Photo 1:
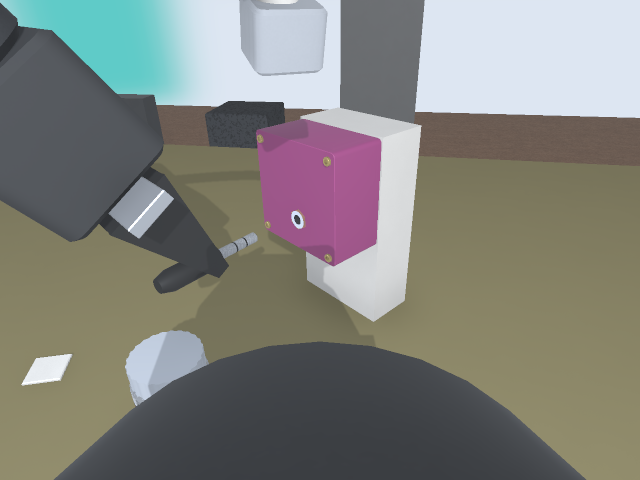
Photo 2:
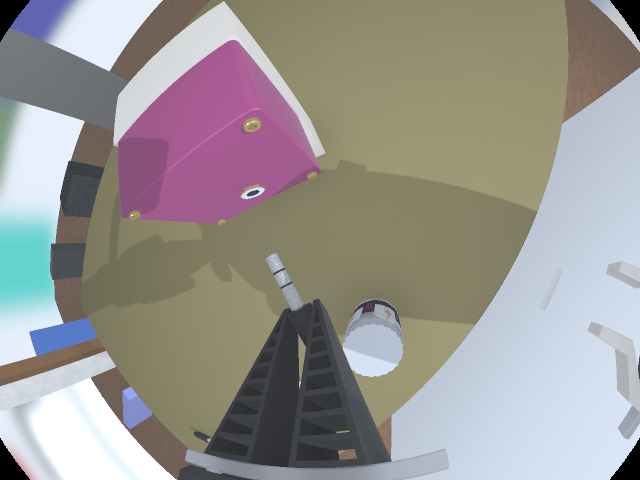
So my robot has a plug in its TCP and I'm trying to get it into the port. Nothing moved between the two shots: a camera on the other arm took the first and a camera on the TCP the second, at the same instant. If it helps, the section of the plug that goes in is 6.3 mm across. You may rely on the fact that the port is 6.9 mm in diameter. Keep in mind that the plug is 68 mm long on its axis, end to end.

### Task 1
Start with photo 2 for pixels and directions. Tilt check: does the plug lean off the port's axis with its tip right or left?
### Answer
Left

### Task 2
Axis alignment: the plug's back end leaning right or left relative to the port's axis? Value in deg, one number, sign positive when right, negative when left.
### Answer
+6.9

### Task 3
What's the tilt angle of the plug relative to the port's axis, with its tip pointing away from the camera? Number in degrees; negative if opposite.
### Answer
+3.7

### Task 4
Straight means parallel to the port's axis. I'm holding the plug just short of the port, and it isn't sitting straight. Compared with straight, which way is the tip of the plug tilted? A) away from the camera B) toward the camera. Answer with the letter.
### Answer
A

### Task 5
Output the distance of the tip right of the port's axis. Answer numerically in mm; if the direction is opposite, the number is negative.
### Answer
-2

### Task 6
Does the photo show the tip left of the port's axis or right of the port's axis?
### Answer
Left
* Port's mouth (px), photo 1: [297, 219]
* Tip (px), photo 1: [255, 236]
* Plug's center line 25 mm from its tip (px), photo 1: [223, 252]
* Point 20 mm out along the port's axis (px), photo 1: [273, 229]
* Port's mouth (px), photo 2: [252, 193]
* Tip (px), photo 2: [270, 254]
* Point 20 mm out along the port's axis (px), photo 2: [265, 229]
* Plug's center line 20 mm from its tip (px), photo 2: [289, 290]
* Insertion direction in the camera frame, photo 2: [-0.36, -0.93, 0.08]
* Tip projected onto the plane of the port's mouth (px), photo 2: [250, 195]
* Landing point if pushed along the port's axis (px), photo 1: [295, 220]

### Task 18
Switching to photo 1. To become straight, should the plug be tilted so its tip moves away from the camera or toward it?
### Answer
It should be tilted so its tip moves toward the camera.

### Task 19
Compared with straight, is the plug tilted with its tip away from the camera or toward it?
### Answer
It's tilted with its tip away from the camera.
